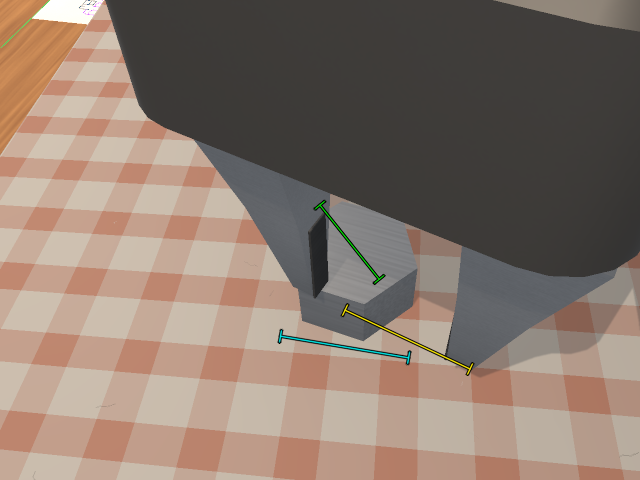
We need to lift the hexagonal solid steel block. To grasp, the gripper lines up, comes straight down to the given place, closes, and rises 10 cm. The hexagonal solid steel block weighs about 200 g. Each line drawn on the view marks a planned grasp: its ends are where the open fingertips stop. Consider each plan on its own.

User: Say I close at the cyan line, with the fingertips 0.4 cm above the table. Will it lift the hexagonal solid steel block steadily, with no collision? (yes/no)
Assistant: no

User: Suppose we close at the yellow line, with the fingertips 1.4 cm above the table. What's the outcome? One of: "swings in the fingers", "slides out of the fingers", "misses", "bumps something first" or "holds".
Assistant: bumps something first
